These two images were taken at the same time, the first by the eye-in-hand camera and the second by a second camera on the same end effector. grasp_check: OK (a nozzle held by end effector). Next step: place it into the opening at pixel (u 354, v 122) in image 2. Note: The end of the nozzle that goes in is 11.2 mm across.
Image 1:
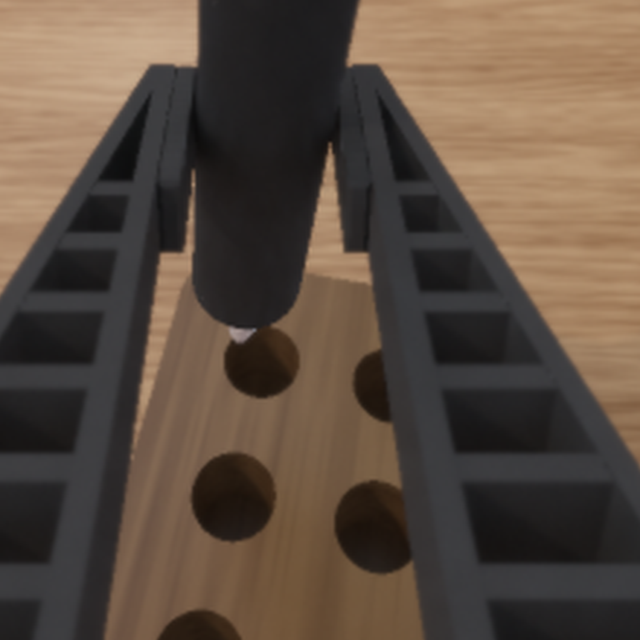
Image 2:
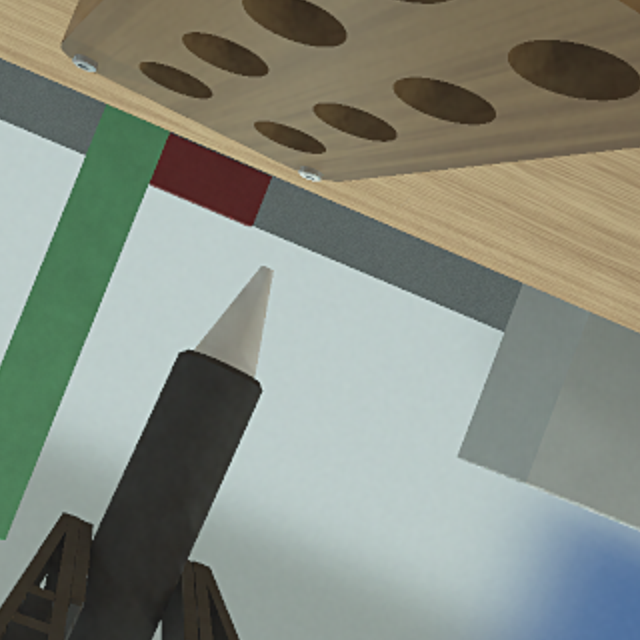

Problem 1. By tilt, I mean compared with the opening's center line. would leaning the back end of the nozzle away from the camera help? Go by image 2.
yes
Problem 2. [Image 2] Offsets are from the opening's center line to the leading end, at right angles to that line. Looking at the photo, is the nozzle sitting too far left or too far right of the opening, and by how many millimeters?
Too far left, 4.3 mm
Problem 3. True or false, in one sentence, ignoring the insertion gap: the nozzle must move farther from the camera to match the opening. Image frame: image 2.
False, it must not move farther from the camera.
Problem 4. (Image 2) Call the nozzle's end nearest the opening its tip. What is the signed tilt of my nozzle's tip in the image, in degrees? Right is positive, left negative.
3°
